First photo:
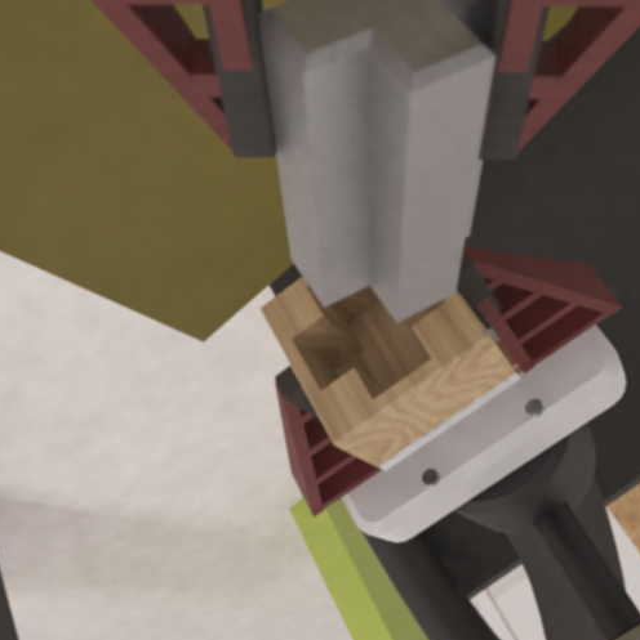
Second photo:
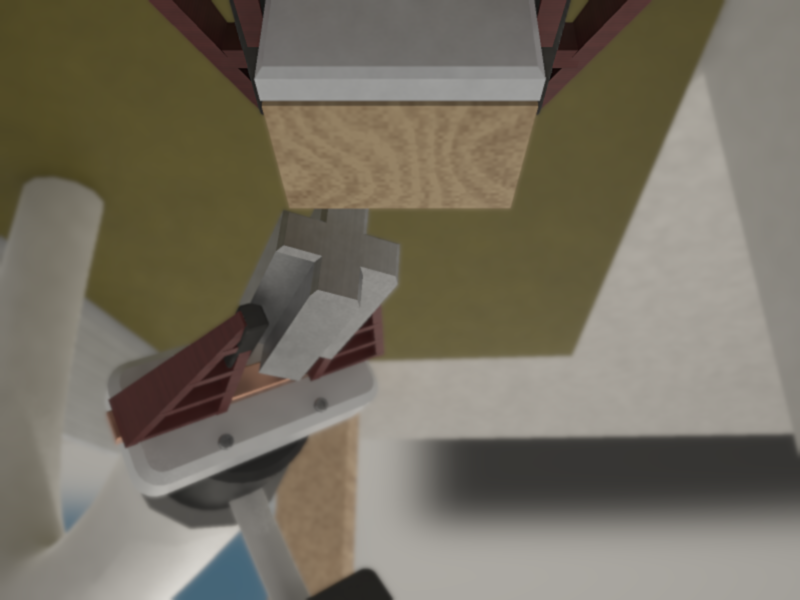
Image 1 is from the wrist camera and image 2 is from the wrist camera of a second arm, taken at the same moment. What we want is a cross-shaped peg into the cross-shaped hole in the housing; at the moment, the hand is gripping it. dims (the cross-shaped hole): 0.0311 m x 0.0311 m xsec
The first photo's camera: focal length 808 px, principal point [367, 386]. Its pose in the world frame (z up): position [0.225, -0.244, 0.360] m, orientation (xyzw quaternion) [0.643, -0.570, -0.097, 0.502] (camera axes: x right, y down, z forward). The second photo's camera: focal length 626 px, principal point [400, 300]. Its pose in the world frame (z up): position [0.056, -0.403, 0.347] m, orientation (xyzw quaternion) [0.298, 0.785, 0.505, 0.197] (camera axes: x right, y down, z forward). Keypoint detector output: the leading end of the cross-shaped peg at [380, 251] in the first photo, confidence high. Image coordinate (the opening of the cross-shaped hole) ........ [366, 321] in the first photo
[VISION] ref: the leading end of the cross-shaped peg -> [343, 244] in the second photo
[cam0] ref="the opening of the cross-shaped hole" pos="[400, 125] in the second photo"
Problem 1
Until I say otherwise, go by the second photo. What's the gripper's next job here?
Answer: Tilt the cross-shaped peg's tail end 24° right, pivoting on its tip. Twist it 3° clockwise, as seen from its tail end. Move the cross-shaped peg 13 mm right and 6 mm to the far side. Then guide it straight in.
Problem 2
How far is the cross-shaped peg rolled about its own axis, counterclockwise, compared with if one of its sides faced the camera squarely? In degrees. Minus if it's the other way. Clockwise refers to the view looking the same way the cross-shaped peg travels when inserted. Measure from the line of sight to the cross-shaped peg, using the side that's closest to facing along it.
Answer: -22
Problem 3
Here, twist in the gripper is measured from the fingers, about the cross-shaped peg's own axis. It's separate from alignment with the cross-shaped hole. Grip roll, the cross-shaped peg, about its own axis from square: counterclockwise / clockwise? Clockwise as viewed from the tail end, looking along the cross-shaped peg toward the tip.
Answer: Counterclockwise
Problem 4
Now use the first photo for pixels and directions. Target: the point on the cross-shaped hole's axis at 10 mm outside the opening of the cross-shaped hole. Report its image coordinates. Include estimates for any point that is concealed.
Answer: [346, 303]
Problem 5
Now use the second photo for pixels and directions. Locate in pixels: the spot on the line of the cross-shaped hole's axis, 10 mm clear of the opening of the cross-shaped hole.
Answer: [400, 161]
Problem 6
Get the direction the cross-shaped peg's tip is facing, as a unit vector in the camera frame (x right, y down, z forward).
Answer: [0.41, -0.44, -0.80]
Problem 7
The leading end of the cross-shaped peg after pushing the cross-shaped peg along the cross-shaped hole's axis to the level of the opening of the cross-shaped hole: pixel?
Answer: [330, 158]
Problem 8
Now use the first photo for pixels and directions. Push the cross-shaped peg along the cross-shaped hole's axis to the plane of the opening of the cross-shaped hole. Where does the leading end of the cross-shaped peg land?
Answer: [433, 312]
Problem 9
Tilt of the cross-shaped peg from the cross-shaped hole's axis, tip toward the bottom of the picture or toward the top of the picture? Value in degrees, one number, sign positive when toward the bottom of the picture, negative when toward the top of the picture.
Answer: 10
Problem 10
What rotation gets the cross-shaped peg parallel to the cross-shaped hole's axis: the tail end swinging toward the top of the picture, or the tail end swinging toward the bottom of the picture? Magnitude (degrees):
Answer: Down, 10°
